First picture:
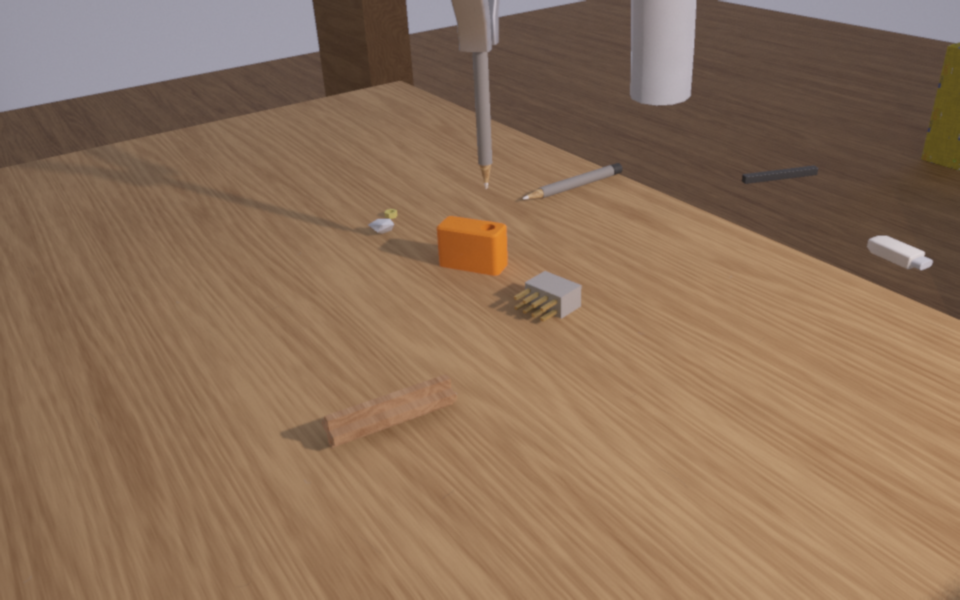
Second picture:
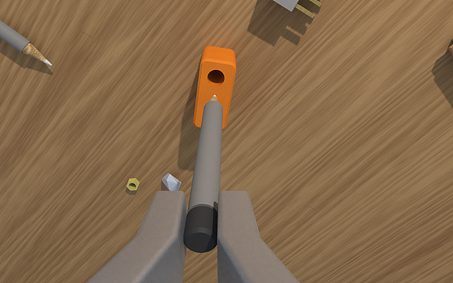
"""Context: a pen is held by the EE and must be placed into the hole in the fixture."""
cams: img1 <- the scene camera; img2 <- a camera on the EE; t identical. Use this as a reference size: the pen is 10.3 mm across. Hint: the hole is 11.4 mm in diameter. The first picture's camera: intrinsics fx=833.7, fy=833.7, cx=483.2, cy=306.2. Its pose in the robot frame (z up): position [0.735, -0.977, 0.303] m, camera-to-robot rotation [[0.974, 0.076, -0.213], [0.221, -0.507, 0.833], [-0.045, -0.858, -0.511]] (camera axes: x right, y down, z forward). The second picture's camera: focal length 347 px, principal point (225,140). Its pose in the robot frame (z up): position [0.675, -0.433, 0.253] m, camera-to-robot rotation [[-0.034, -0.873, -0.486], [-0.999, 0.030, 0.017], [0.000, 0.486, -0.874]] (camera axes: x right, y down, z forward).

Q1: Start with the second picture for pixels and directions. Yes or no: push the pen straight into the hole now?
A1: Yes. It's lined up and straight, so guide it straight in.
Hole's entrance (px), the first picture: (487,227)
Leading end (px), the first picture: (486,188)
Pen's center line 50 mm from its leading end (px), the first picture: (483,122)
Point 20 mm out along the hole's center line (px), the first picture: (486,202)
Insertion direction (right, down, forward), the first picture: [0.04, 0.86, 0.51]
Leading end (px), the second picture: (214,95)
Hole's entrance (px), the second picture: (215,78)
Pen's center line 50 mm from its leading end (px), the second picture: (210,137)
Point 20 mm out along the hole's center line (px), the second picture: (215,89)
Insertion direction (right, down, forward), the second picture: [0.00, -0.49, 0.87]
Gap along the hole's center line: 31 mm
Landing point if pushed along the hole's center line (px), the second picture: (215,77)
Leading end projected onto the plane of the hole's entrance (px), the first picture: (488,227)
